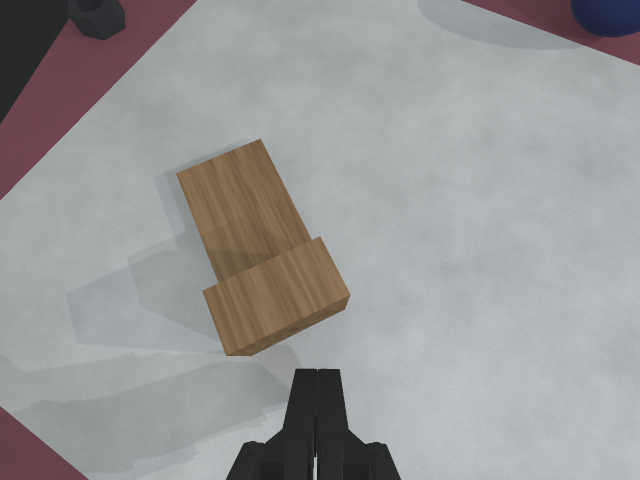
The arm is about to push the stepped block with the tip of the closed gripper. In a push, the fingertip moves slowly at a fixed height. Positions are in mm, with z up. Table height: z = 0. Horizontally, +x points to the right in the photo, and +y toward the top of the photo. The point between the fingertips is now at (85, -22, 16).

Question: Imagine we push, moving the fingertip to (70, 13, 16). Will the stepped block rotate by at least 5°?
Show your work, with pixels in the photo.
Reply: The push goes from (317, 387) to (288, 312).
In the photo, it goes mostly up.
The center of mass is at (267, 265).
The push's line passes through the center of mass.
Pushing up, through the center of mass, slides it with almost no turn.
Answer: No.
